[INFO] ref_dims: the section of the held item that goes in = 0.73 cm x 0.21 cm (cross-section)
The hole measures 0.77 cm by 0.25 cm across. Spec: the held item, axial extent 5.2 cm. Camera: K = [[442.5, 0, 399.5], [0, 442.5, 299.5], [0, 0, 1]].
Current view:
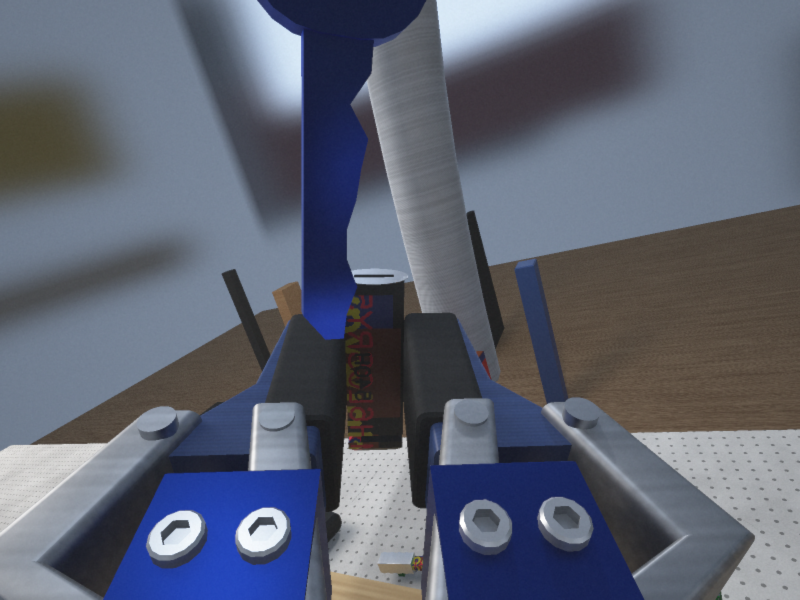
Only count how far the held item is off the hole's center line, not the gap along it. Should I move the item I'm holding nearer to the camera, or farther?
I should move it farther.

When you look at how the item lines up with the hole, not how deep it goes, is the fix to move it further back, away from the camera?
Yes

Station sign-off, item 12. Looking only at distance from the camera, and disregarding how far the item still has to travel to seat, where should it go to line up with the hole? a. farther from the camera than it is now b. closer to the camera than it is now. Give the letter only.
a

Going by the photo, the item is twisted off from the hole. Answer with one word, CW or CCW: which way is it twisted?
CCW

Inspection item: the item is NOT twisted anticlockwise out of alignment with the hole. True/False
False

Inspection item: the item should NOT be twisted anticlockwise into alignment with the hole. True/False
True

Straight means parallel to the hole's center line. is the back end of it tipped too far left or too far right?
right

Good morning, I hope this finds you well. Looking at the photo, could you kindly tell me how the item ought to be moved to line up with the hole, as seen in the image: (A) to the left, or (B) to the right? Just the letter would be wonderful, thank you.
B

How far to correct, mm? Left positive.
-6.3 mm

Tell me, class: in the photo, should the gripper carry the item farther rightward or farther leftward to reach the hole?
It should carry it farther rightward.

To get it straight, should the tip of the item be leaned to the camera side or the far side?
Lean it 2° to the far side.

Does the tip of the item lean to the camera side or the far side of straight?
It leans to the camera side, by 2°.

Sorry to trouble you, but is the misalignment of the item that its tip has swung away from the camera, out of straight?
No
